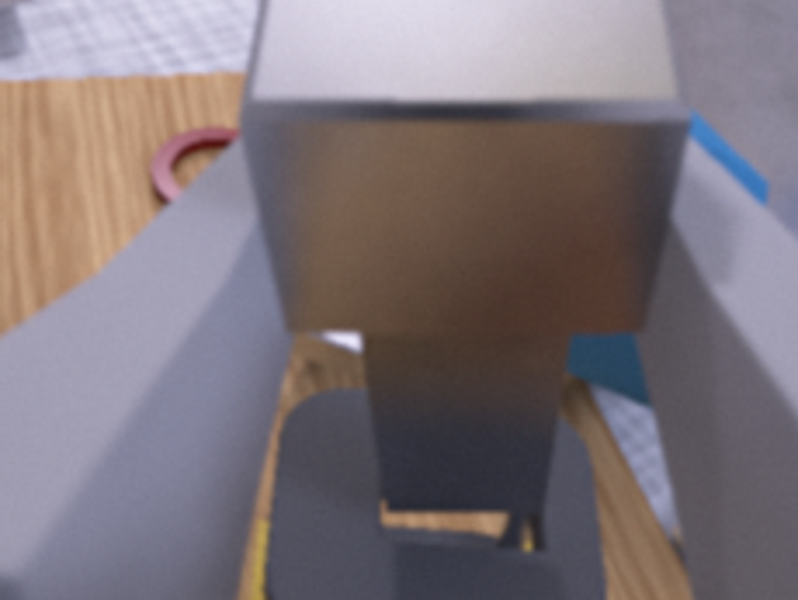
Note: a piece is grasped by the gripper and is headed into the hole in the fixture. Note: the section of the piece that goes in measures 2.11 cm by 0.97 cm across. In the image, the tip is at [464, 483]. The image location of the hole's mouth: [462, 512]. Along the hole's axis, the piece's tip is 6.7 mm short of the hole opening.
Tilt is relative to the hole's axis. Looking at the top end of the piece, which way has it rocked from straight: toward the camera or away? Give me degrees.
Toward the camera, 14.1°
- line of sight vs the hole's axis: 34.8°
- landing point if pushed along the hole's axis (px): [457, 509]
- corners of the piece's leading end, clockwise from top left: [394, 456], [535, 456], [537, 509], [392, 509]
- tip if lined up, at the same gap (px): [470, 486]
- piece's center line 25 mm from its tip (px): [464, 403]
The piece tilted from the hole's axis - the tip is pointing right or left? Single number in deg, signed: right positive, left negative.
6.1
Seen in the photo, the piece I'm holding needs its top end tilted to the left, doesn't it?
No
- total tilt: 15.3°
